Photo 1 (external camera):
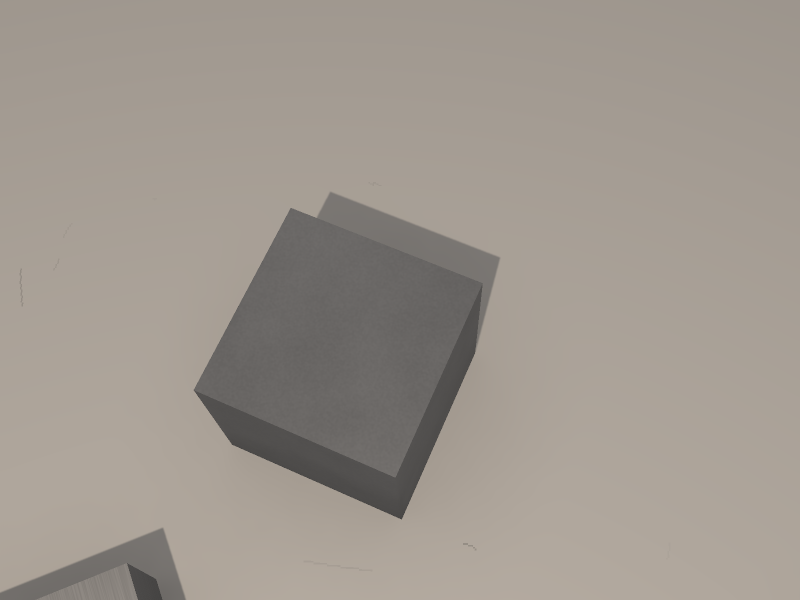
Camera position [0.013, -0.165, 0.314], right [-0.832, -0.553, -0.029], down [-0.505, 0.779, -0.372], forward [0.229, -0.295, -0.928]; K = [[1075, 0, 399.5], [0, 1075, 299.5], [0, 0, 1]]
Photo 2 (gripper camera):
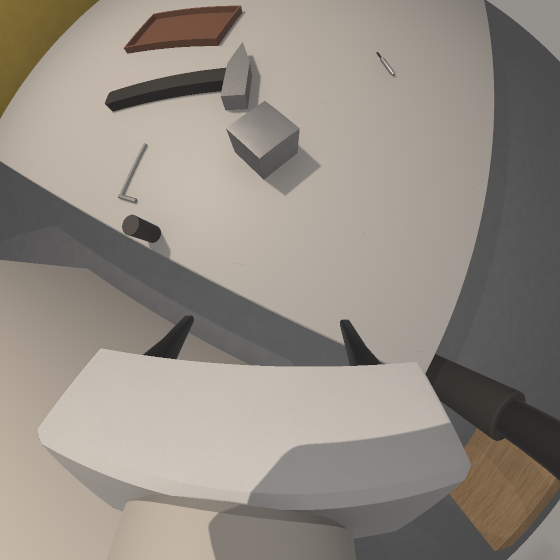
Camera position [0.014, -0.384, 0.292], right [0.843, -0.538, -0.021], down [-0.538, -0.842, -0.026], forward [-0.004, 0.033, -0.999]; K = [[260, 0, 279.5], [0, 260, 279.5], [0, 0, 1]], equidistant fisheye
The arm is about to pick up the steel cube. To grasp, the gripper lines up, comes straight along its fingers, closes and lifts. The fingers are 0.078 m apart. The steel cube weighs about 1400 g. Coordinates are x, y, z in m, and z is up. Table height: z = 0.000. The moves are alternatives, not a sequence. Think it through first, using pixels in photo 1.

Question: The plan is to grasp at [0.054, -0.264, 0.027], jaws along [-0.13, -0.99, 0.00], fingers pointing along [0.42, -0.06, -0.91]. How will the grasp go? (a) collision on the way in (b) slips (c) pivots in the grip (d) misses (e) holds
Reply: Open fingertips: [410, 434] and [584, 238]
Their height above the table: 0.027 m
Way in: a finger hits the steel cube at [416, 442].
Answer: a

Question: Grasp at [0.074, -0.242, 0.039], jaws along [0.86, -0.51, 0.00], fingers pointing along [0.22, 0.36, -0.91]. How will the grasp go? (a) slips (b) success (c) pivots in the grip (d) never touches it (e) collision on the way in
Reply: Open fingertips: [336, 226] and [461, 469]
Their height above the table: 0.039 m
Way in: clear.
The fingers overlap it by 0.020 m from their tips.
They meet a corner or a slope.
That's too steep for friction to hold.
Answer: a
